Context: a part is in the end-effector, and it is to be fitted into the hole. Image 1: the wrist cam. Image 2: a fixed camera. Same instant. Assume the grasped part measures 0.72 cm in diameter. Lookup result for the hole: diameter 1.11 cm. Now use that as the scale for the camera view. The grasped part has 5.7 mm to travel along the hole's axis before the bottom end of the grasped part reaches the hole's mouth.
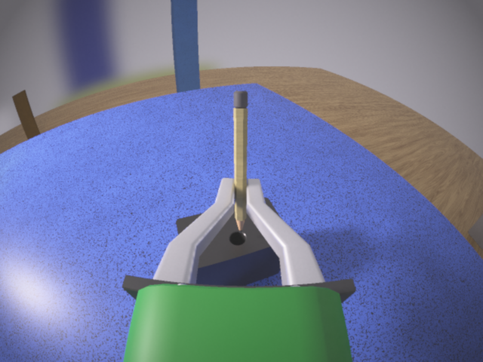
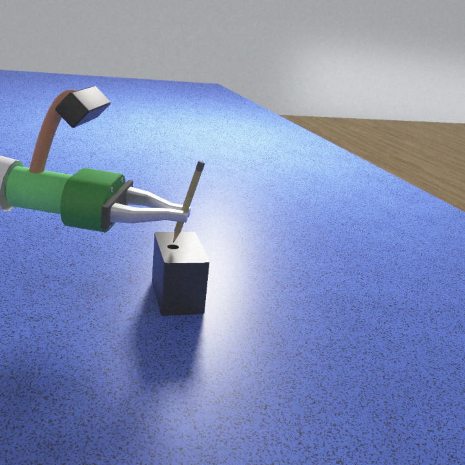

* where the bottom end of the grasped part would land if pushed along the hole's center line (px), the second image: (173,247)
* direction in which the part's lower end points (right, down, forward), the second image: [-0.34, 0.87, 0.36]
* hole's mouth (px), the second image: (173,246)
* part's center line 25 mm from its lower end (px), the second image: (181,220)
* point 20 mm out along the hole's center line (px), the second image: (174,228)
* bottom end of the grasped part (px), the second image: (173,242)
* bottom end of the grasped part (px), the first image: (240,233)
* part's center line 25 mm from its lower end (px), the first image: (240,201)
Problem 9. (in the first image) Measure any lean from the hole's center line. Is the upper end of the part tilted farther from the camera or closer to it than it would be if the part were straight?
farther
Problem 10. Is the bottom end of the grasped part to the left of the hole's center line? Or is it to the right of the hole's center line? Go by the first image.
right
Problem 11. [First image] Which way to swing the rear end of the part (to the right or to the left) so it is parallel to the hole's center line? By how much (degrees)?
0.9° right
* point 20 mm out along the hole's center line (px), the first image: (237,219)
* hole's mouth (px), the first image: (237,238)
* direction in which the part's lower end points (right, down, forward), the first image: [-0.01, 0.89, 0.46]
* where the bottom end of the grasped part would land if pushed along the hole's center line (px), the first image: (240,237)
